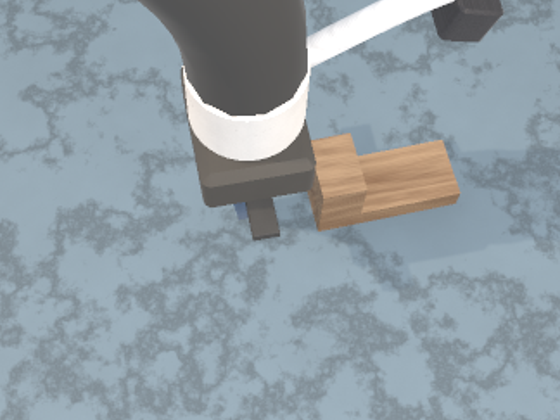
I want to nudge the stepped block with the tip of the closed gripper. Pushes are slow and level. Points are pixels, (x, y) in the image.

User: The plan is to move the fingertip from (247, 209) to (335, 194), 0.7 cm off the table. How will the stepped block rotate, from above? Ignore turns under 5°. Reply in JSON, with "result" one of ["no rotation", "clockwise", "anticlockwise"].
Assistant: {"result": "no rotation"}

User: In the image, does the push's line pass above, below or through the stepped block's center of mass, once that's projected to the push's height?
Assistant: Through it

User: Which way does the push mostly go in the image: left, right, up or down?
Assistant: right
